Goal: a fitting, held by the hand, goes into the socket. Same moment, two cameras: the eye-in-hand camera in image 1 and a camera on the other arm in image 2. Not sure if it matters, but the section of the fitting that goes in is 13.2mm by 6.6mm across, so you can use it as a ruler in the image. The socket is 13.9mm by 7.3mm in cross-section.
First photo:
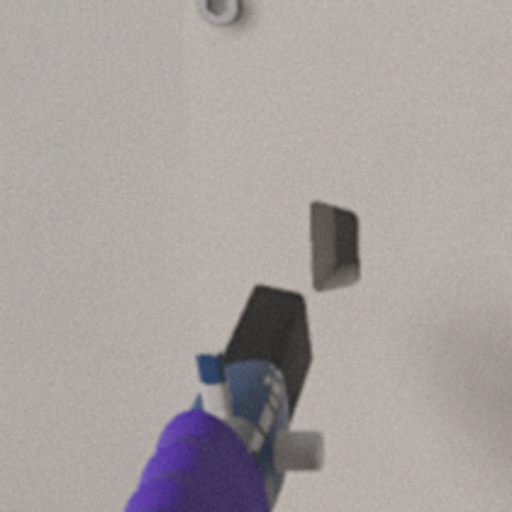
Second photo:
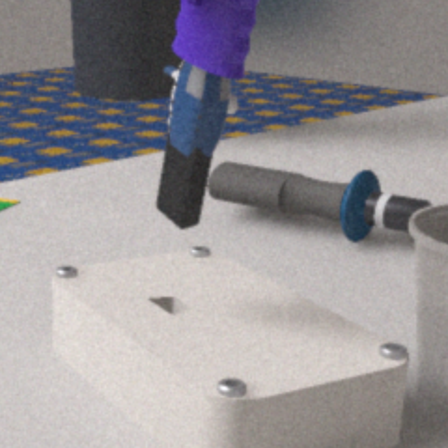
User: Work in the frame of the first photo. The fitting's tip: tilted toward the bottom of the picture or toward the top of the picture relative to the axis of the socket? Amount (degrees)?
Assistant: up, 13°
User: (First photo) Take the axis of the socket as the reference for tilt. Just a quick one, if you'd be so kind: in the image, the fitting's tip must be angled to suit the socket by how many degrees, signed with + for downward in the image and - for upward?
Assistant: +13°
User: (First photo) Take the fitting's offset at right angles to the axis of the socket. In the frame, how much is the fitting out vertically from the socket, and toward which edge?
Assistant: 5 mm, toward the bottom edge
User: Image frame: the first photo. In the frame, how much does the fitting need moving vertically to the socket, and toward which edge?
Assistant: 5 mm, toward the top edge
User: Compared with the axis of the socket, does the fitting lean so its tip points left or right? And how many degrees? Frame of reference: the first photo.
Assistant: left, 1°
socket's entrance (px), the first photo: (335, 247)
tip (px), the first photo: (285, 326)
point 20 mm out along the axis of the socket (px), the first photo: (305, 279)
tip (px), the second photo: (178, 217)
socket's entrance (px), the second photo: (171, 304)
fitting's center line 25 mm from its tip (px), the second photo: (196, 122)
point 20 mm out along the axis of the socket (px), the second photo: (173, 231)
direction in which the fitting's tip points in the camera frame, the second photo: [-0.13, 0.85, 0.51]
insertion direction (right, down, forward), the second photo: [0.00, 0.94, 0.34]
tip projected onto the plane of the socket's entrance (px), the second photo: (175, 312)
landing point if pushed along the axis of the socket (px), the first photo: (324, 280)
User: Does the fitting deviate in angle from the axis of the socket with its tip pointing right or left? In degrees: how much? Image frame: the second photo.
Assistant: left, 8°
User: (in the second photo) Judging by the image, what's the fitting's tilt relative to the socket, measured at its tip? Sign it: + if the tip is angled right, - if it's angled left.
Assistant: -8°
